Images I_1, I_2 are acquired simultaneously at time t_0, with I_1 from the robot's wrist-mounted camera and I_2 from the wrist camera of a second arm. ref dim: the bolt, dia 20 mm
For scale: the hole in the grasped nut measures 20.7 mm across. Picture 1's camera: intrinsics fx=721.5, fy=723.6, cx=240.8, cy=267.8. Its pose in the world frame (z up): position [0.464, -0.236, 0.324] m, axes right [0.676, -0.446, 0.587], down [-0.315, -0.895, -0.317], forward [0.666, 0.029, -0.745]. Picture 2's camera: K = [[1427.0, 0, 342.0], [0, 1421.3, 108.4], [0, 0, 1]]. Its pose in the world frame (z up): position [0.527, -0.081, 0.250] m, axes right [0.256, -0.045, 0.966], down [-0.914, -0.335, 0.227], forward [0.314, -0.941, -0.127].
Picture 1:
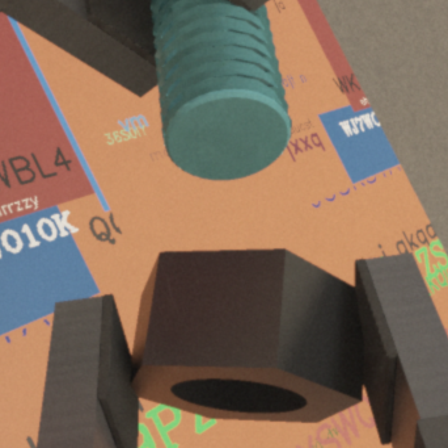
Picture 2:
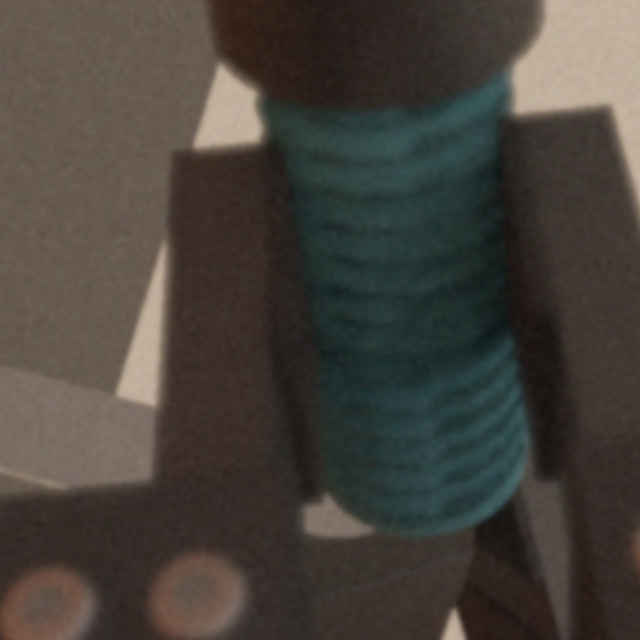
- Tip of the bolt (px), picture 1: [228, 141]
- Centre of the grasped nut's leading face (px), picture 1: [248, 292]
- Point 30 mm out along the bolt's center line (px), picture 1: [254, 316]
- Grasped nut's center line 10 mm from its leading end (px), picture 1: [243, 352]
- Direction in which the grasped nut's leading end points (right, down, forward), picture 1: [0.09, -0.91, 0.40]
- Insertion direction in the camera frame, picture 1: [-0.12, -0.84, 0.53]
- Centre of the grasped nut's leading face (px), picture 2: [325, 458]
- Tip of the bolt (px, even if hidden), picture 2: [420, 453]
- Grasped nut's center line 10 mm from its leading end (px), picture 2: [310, 519]
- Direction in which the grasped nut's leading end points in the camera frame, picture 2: [0.17, -0.82, -0.55]
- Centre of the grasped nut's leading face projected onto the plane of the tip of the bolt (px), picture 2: [308, 351]
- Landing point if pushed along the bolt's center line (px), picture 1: [236, 211]
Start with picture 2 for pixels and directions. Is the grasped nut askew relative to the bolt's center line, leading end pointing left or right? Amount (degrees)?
15 degrees right
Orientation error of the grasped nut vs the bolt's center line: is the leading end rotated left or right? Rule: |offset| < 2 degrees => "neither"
Right
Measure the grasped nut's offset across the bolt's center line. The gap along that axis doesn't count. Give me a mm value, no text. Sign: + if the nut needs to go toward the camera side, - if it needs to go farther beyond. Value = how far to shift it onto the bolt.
15.0
